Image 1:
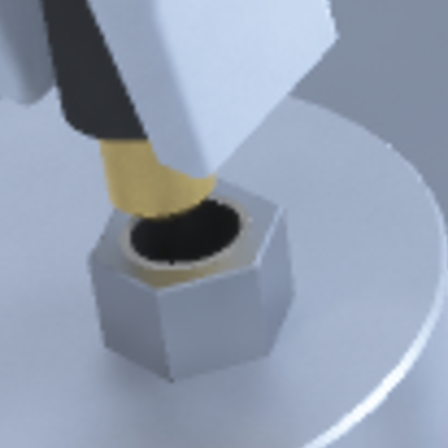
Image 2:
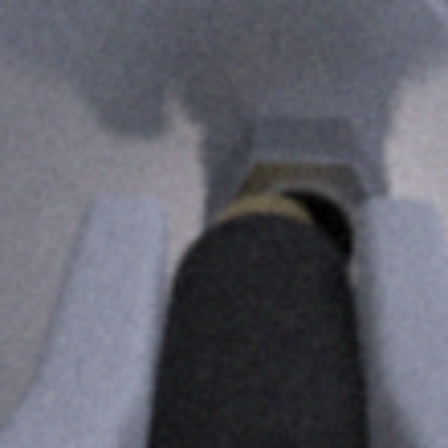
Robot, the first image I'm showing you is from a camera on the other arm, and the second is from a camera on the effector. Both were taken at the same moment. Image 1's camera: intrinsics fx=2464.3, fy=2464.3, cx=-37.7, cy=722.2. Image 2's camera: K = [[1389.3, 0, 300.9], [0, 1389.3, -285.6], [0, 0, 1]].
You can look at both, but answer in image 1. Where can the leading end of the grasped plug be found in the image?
(164, 198)
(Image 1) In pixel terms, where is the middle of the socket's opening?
(185, 231)
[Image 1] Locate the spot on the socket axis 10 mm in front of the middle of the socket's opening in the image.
(173, 157)
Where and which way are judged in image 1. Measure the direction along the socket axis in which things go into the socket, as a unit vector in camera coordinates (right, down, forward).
[0.19, 0.69, 0.69]
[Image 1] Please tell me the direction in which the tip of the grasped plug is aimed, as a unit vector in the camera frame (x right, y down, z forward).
[0.20, 0.70, 0.69]
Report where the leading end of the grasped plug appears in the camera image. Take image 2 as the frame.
(263, 240)
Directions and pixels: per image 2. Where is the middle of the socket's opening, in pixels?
(299, 242)
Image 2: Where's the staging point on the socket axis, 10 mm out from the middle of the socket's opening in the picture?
(301, 284)
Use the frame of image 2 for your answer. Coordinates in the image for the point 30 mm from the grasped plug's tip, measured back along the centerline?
(259, 386)
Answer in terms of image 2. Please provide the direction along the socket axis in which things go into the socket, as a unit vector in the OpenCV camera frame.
[-0.02, -0.08, 1.00]
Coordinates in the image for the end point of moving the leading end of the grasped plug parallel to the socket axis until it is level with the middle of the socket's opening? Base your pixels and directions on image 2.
(263, 232)
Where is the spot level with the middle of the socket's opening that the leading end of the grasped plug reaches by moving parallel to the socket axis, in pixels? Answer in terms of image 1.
(166, 214)
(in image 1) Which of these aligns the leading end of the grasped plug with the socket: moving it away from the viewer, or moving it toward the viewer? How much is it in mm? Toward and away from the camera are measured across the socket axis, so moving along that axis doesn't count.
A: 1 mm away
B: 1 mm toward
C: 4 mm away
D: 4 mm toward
D
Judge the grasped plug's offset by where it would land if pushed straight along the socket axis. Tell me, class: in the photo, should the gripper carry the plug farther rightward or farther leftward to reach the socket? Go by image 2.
It should carry it farther rightward.
